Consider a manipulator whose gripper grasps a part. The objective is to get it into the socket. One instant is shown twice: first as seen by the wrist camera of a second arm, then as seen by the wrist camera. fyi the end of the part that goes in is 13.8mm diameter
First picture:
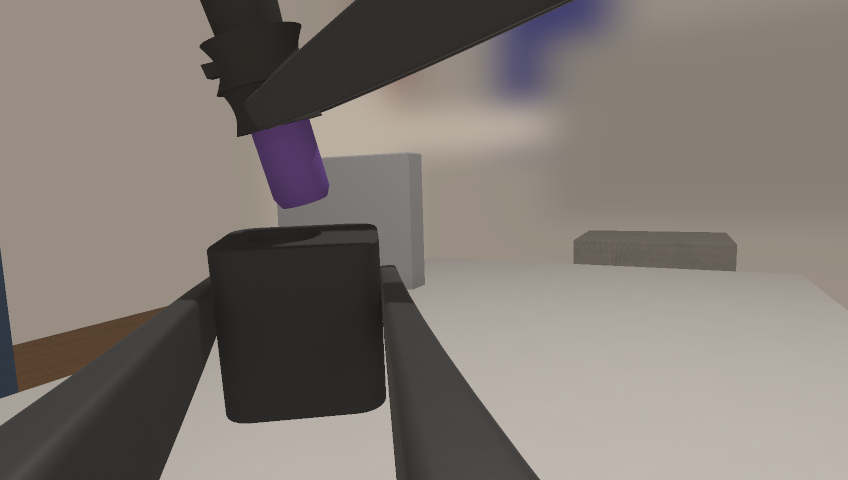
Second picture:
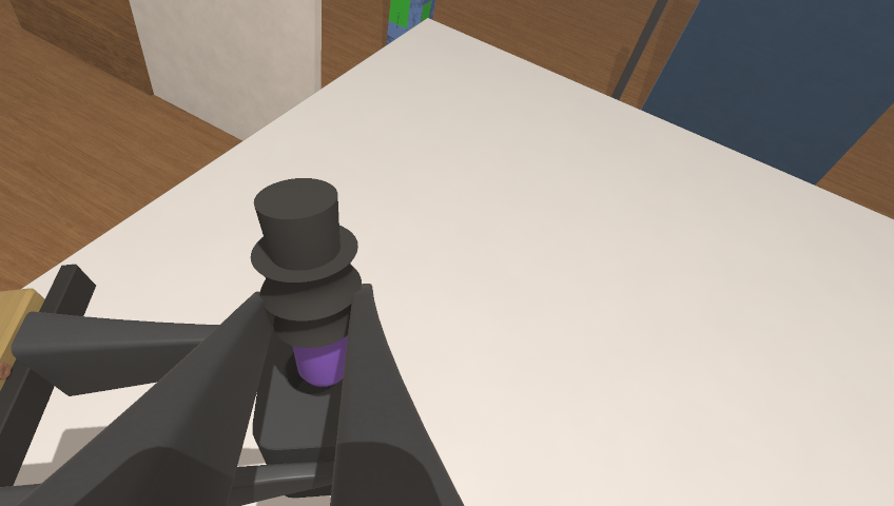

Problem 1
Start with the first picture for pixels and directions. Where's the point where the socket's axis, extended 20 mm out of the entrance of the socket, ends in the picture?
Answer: (275, 151)
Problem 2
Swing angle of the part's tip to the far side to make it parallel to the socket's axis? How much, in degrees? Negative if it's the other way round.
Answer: -1
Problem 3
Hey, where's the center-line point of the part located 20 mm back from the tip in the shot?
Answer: (278, 119)
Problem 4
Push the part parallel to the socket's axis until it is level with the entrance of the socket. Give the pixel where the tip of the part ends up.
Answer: (307, 232)
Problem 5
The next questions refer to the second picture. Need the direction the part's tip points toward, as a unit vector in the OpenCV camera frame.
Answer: [-0.02, 0.81, 0.59]
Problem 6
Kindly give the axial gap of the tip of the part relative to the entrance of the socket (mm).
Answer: 7.8
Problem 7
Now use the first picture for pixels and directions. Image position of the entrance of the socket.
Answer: (283, 236)
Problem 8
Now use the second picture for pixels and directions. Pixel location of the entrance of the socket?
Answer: (314, 366)
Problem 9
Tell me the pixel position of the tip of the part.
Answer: (325, 369)
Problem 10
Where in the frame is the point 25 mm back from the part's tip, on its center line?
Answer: (313, 296)
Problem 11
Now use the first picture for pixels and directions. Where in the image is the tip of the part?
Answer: (304, 201)
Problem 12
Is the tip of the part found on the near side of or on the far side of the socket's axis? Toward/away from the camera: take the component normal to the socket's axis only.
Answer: Far side
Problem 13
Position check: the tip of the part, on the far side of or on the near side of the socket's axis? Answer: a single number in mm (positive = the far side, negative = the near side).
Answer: 3.2
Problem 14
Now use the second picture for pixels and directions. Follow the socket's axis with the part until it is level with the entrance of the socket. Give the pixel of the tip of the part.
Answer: (328, 383)
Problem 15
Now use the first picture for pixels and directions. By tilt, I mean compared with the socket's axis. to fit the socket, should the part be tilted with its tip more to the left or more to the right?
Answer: left
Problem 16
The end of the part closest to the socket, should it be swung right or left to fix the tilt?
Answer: It should be swung left.
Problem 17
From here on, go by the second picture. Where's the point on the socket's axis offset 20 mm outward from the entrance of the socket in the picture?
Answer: (306, 327)
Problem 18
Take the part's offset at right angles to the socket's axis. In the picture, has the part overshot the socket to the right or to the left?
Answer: It has overshot to the right.
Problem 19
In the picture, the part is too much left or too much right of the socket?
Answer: Too much right
